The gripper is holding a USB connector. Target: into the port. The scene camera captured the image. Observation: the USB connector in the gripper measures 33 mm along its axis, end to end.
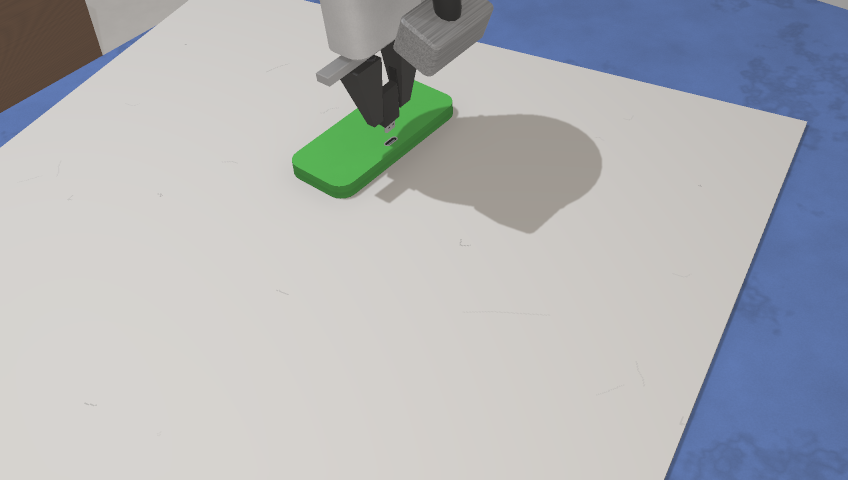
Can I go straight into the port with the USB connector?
Not yet. Tilt the USB connector's tail end 7° to the far side, pivoting on its lower end. Move the USB connector 0.6 mm to the near side. Then slide it straight in.
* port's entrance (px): (390, 141)
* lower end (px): (389, 129)
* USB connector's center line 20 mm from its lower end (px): (388, 104)
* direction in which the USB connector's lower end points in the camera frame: [0.03, 0.63, 0.78]
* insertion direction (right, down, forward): [0.05, 0.72, 0.69]
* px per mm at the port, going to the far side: 1.0
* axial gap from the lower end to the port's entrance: 8.6 mm
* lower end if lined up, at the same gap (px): (389, 129)
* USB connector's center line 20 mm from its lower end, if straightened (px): (387, 101)
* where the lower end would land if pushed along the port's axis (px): (391, 140)
